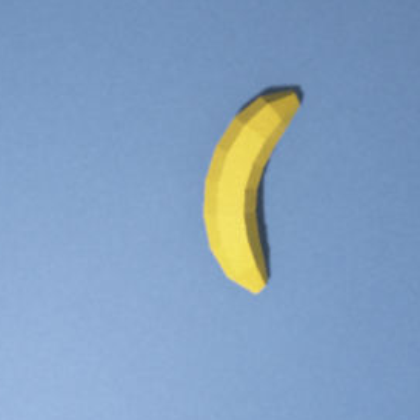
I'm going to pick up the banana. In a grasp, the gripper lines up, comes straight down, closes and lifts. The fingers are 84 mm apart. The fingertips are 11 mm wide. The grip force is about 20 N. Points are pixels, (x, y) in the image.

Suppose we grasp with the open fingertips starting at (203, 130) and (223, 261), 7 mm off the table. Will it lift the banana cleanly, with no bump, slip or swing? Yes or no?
No
